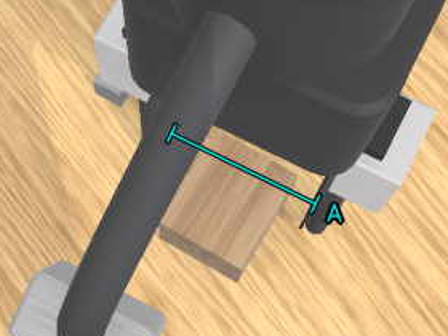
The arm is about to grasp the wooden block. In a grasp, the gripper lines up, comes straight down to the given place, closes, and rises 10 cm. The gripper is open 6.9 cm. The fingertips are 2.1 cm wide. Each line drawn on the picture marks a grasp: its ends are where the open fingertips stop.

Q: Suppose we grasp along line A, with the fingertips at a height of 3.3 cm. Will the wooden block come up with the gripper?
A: No.
